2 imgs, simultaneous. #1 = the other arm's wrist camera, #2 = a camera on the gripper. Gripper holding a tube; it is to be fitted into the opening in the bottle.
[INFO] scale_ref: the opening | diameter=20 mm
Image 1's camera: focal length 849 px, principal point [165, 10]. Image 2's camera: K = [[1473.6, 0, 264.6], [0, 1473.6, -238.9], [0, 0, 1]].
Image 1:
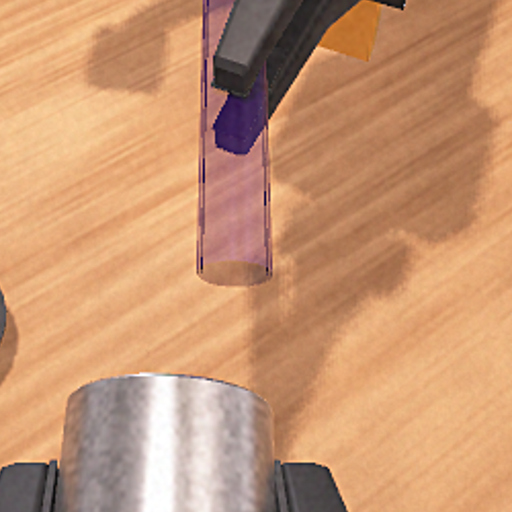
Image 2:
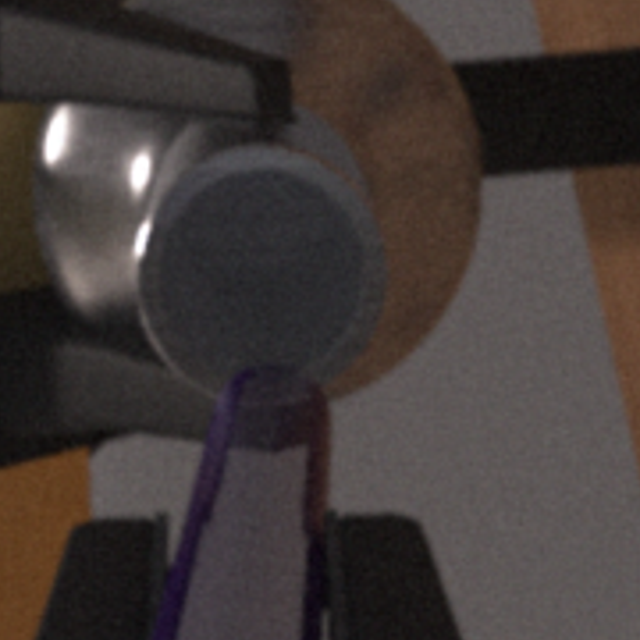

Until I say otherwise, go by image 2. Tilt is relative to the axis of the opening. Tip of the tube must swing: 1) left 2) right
1
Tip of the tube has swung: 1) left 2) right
2
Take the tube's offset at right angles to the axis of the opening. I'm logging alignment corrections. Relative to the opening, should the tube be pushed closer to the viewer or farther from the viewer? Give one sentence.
It should be pushed closer to the viewer.
